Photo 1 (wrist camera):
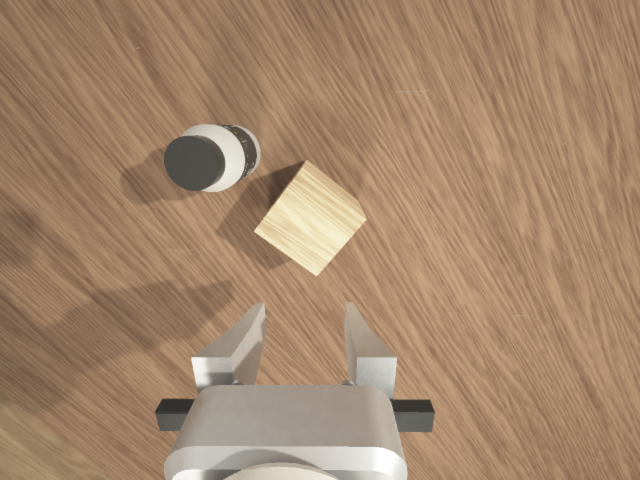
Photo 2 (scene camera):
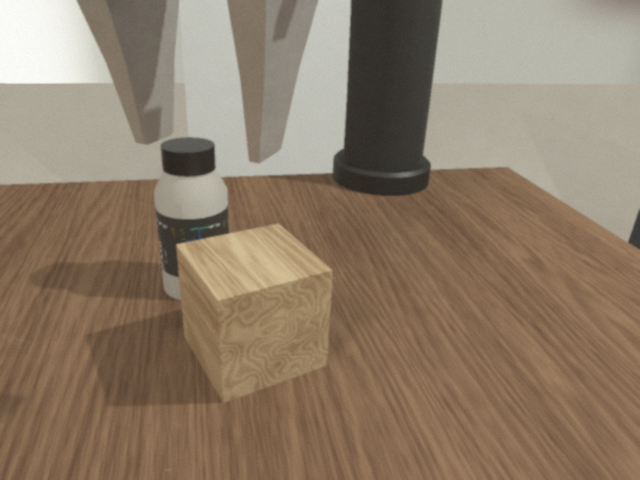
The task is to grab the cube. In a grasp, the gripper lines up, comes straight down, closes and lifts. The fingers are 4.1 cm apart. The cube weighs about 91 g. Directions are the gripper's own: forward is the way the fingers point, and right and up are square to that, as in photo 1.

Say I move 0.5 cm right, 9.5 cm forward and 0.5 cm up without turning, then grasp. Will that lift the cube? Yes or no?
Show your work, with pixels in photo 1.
Open fingertips: (291, 242) and (343, 242)
Their height above the table: 1.8 cm
Way in: a finger hits the cube at (282, 251).
Answer: No

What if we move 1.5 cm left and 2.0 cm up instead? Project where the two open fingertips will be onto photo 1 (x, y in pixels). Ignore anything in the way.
(233, 280) and (315, 280)

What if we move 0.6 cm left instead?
(254, 316) and (334, 316)

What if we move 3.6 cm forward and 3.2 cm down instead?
(278, 326) and (340, 326)

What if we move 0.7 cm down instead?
(266, 327) and (344, 327)

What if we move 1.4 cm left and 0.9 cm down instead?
(240, 331) and (318, 331)

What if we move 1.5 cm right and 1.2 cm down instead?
(294, 335) and (372, 335)

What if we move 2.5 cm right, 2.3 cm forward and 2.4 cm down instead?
(315, 328) and (382, 328)

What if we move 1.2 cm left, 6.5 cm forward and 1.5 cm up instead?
(263, 245) and (321, 244)
